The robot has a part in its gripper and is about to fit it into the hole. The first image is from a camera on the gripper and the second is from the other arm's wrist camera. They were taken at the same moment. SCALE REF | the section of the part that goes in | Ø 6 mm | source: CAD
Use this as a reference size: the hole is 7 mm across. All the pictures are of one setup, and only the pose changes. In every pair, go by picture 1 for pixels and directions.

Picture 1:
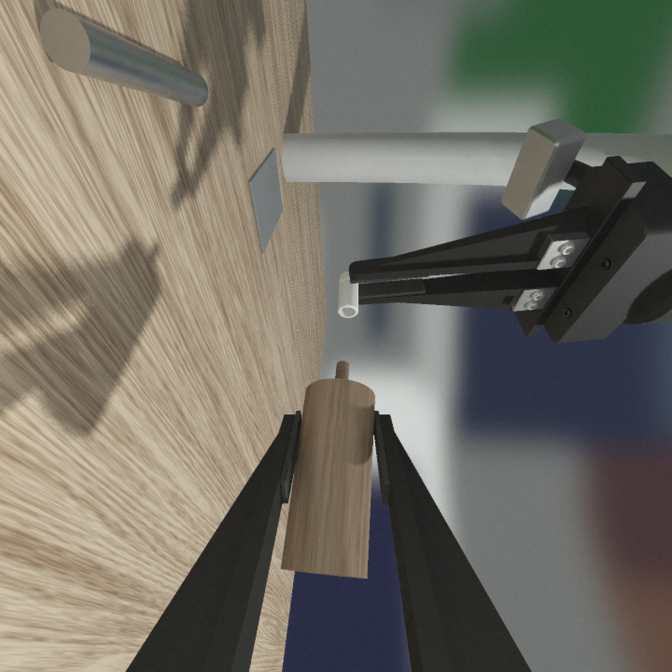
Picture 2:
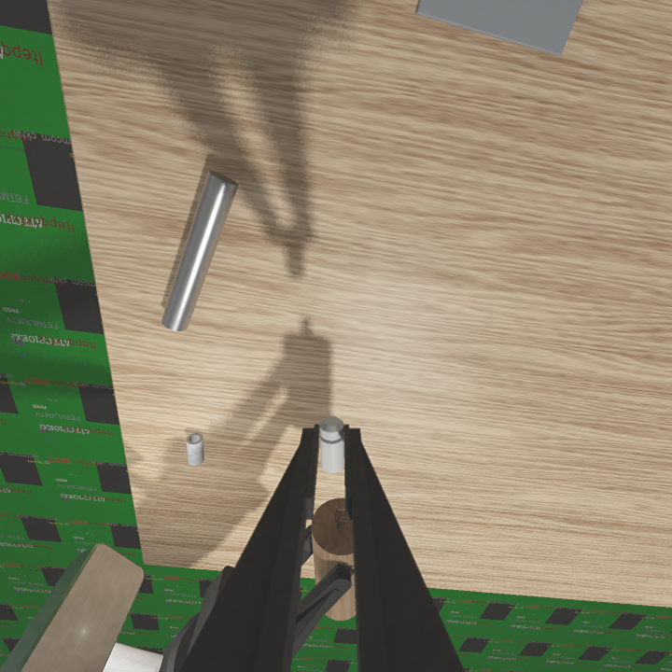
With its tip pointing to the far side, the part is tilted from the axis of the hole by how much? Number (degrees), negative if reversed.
1
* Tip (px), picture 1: (343, 363)
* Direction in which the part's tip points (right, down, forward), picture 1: [0.09, -0.81, 0.57]

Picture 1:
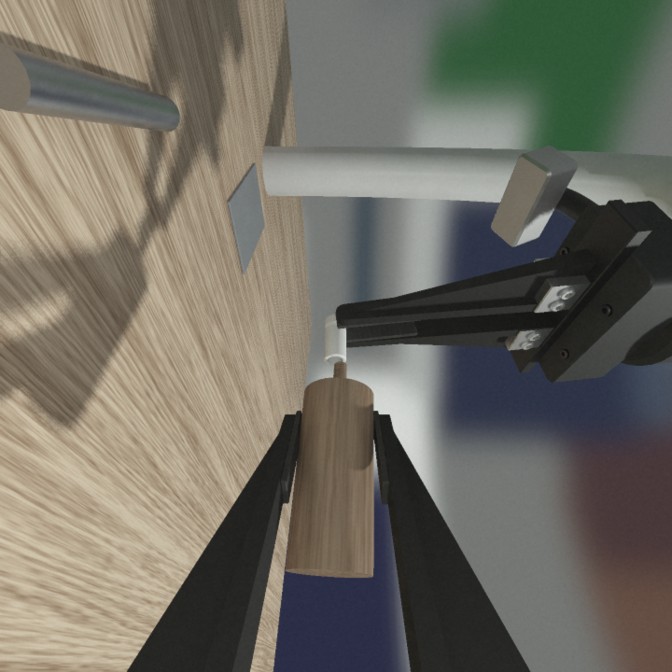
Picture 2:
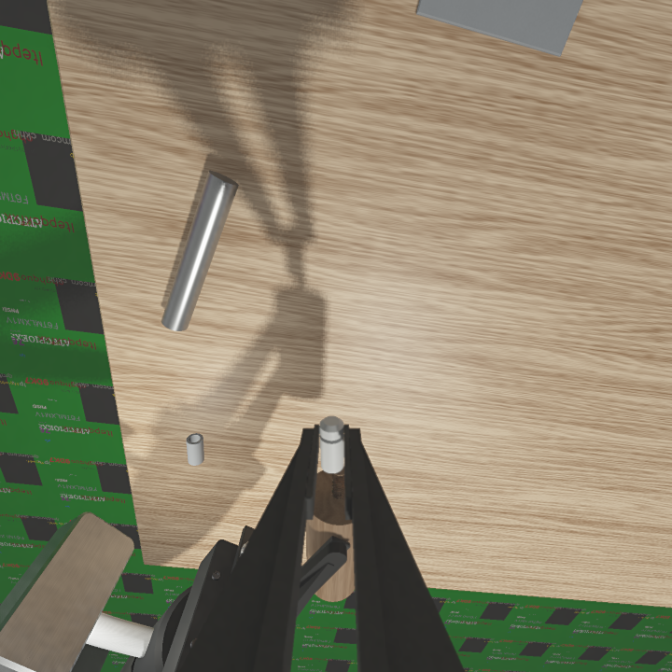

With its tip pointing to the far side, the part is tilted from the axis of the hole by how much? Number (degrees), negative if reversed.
3
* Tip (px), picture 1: (340, 364)
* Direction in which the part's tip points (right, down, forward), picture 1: [0.05, -0.79, 0.61]

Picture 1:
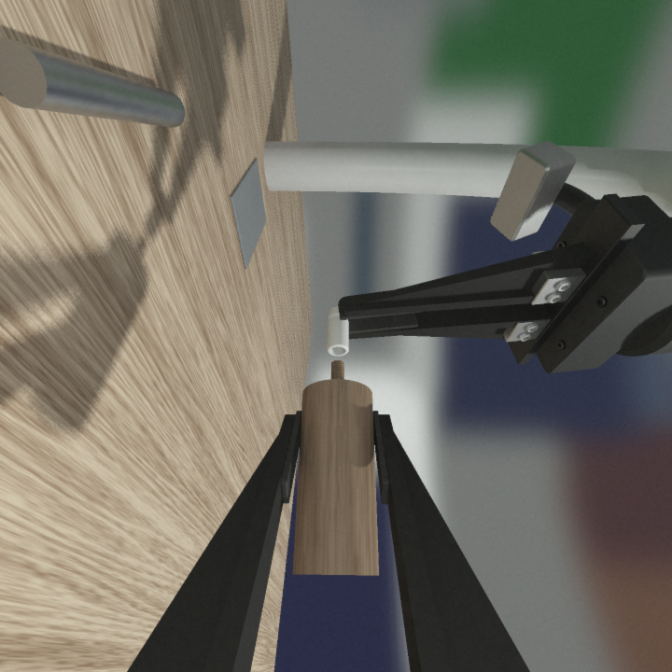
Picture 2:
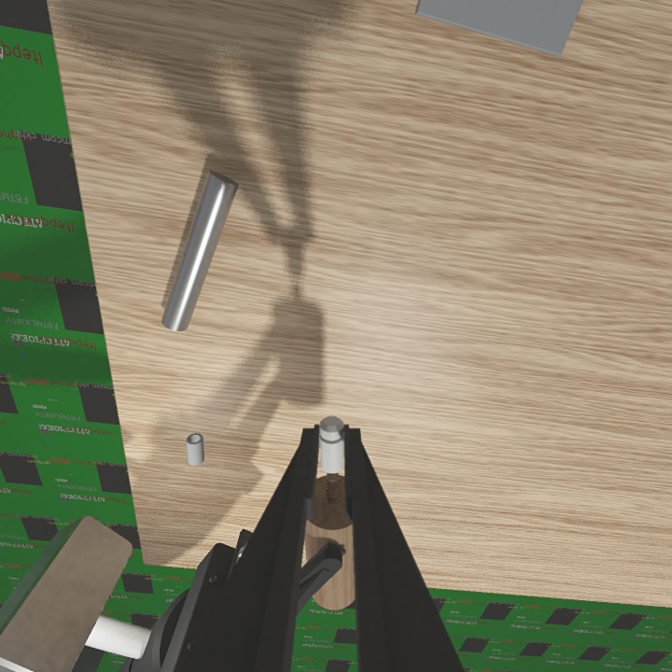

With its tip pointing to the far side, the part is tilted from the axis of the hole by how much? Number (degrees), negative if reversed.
0
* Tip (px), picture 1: (337, 363)
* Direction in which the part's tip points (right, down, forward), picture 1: [0.01, -0.83, 0.56]

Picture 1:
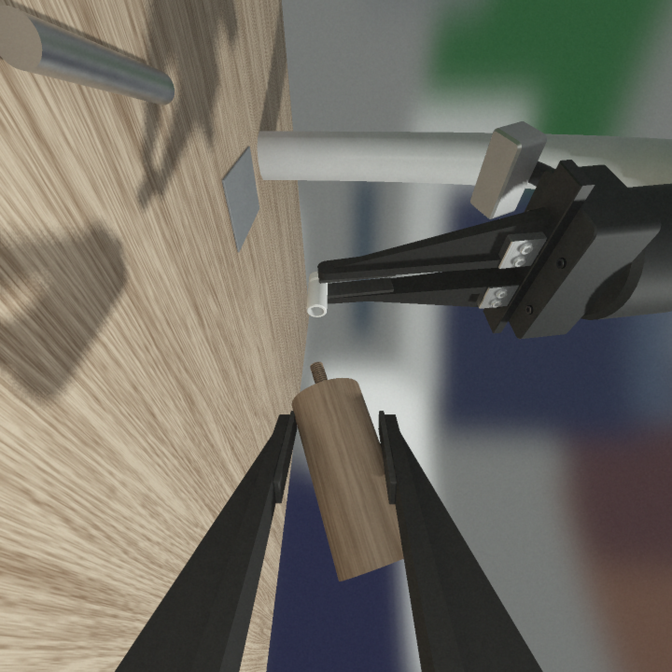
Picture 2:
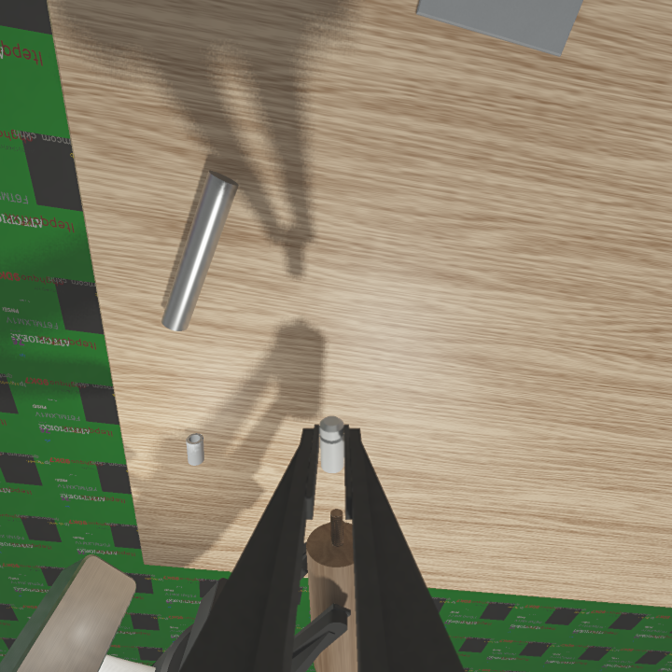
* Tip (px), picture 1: (316, 365)
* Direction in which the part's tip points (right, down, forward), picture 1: [-0.29, -0.80, 0.53]

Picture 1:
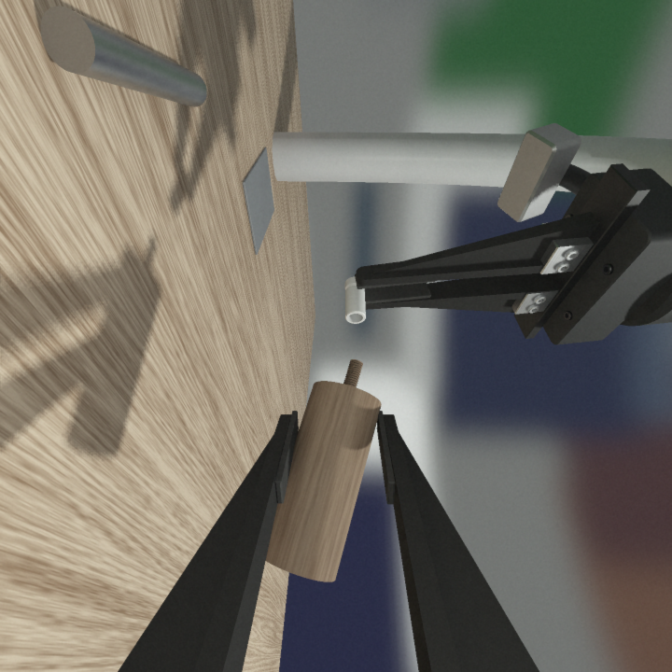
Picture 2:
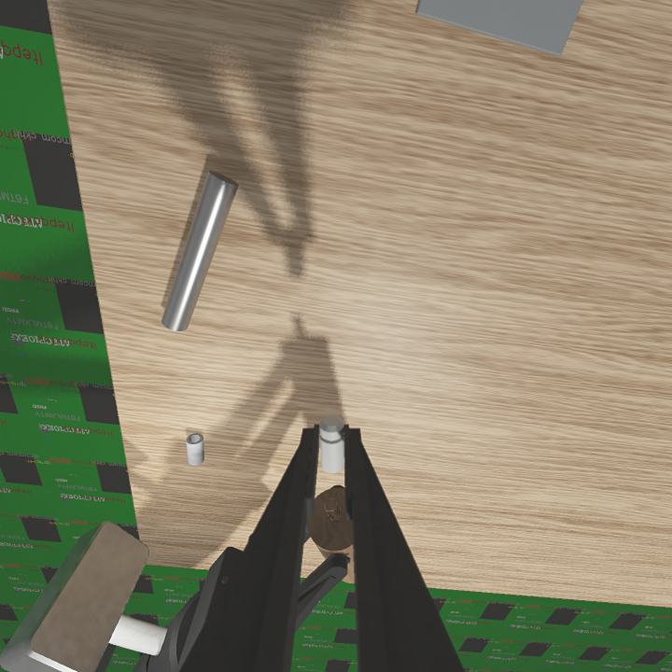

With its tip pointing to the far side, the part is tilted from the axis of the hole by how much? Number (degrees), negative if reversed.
-8
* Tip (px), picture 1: (356, 362)
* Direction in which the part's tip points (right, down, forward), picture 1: [0.29, -0.87, 0.40]
